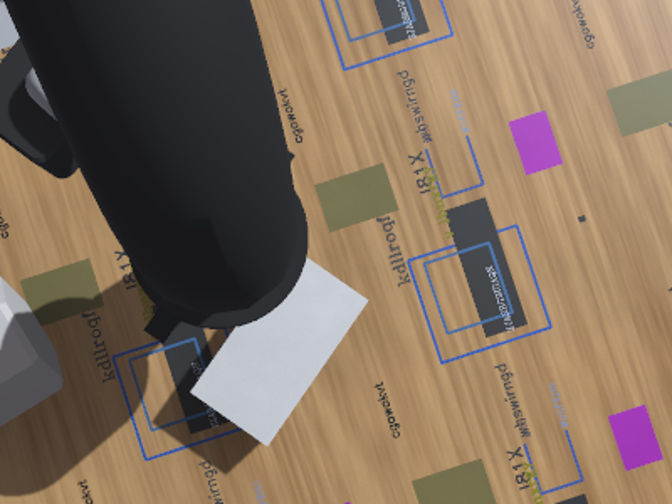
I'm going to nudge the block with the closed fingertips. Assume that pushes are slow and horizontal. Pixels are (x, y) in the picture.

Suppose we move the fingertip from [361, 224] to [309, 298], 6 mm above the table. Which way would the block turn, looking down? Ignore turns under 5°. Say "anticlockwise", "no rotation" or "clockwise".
no rotation
